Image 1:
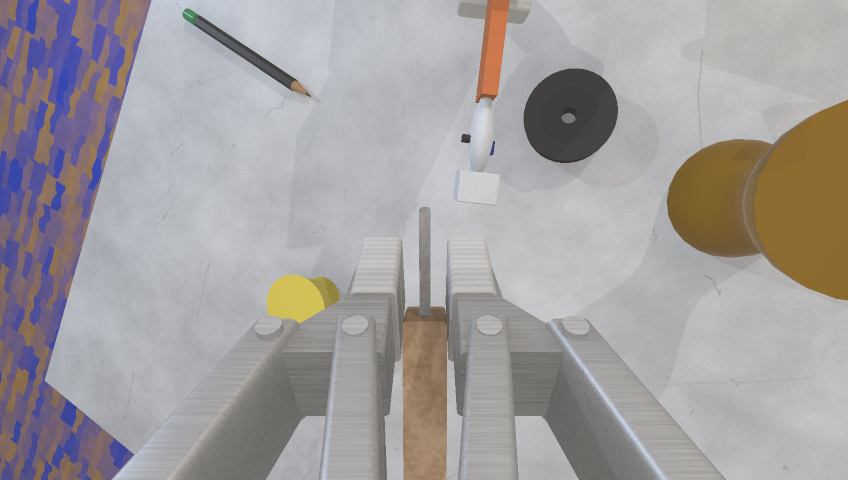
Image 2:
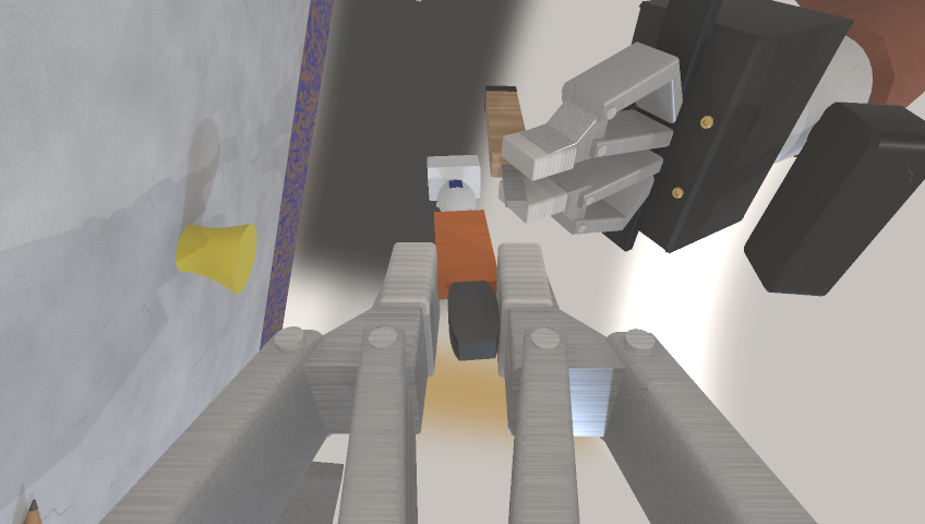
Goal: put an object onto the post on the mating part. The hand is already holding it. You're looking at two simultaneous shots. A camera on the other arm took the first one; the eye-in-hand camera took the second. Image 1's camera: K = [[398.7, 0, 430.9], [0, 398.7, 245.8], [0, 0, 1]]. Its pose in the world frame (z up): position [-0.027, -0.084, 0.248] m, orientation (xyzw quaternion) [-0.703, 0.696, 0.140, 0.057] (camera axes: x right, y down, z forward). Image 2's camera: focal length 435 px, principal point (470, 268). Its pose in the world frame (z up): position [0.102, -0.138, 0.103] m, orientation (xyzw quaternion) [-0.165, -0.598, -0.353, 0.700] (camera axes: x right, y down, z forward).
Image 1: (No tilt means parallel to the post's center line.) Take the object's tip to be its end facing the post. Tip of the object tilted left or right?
Left
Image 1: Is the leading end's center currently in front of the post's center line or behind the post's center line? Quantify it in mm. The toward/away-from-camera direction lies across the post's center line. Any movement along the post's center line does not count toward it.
Behind, 24 mm
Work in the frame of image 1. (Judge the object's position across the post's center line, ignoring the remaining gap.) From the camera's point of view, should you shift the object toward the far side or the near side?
The near side
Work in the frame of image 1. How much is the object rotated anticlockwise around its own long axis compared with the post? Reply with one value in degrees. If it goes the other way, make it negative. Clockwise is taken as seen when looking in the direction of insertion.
1.0
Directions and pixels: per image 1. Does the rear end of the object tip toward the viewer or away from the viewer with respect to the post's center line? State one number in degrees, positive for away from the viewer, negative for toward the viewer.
-4.1
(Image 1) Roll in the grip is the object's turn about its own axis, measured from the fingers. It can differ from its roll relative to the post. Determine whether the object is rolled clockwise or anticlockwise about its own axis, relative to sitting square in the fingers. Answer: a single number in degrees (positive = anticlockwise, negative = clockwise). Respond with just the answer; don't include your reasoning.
0.0
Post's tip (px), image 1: (425, 207)
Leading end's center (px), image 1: (473, 201)
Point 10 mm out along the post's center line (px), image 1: (425, 167)
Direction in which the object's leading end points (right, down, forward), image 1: [-0.10, 0.98, 0.17]
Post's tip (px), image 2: (516, 205)
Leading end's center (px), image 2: (452, 171)
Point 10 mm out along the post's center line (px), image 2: (519, 221)
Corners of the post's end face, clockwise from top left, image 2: (507, 203), (525, 203), (525, 207), (507, 206)
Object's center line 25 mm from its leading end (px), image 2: (457, 208)
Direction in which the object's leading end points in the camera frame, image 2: [-0.09, -0.61, 0.79]
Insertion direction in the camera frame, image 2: [-0.01, -0.69, 0.73]
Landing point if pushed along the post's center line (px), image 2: (452, 169)
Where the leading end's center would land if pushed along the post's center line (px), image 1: (473, 207)
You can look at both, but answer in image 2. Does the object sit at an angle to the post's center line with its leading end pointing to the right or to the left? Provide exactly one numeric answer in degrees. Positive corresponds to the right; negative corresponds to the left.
-5.0
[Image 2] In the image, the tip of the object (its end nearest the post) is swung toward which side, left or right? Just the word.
left
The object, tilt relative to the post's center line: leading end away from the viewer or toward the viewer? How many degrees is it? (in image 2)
Away, 5.4°
